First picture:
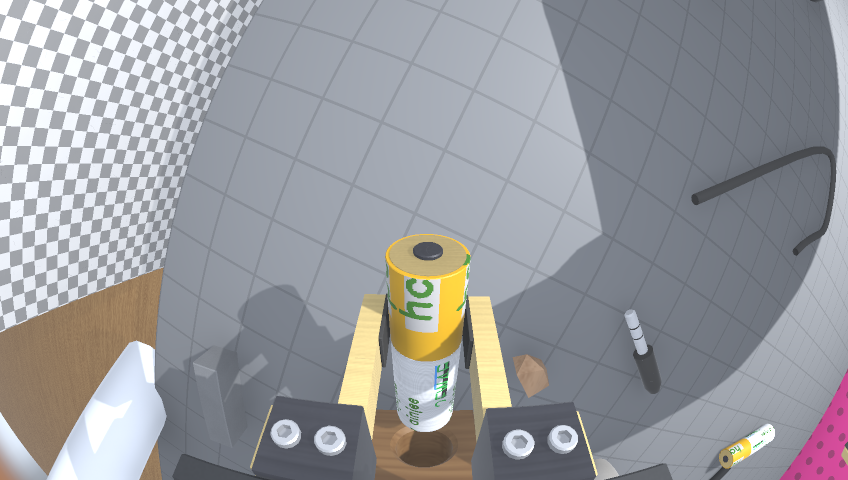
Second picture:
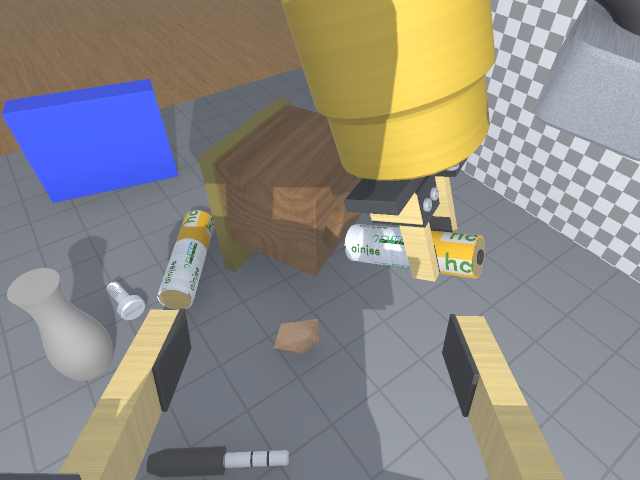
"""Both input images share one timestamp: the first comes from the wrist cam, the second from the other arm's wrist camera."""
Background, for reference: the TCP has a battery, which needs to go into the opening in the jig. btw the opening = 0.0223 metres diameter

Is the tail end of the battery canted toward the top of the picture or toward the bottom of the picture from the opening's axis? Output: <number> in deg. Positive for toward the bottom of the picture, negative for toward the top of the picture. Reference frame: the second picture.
-12
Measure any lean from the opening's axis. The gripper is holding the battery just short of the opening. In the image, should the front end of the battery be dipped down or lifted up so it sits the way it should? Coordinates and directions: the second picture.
up
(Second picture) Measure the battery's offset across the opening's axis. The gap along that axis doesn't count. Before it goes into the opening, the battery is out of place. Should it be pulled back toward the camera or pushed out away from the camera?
Pulled back
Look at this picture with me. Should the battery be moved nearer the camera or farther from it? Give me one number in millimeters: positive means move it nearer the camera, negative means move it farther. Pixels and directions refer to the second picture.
+4 mm
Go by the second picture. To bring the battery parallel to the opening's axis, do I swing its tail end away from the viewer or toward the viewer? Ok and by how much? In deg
Away, 16°
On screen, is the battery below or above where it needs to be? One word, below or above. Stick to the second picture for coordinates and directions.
below
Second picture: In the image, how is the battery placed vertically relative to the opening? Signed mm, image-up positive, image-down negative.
-4 mm
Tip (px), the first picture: (424, 409)
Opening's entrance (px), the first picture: (424, 443)
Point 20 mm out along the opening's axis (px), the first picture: (423, 404)
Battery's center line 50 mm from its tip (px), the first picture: (426, 314)
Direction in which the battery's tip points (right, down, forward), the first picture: [-0.03, 0.87, 0.49]
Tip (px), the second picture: (354, 242)
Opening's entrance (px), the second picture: (333, 226)
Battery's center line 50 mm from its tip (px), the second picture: (438, 252)
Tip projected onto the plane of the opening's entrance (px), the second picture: (333, 234)
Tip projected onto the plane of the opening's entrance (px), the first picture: (425, 434)
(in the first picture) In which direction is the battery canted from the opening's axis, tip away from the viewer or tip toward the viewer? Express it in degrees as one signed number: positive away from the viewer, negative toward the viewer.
20
